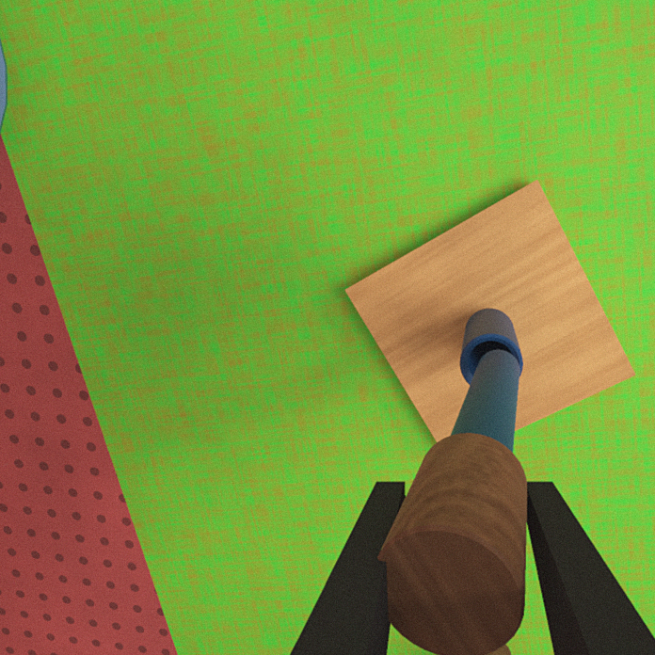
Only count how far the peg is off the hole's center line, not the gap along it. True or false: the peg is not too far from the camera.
True
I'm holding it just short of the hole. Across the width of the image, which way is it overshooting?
To the right.
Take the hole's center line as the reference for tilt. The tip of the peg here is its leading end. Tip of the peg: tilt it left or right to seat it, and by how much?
Left by 6°
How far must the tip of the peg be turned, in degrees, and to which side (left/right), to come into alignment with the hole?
6 degrees, left
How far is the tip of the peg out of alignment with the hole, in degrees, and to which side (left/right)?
6 degrees, right
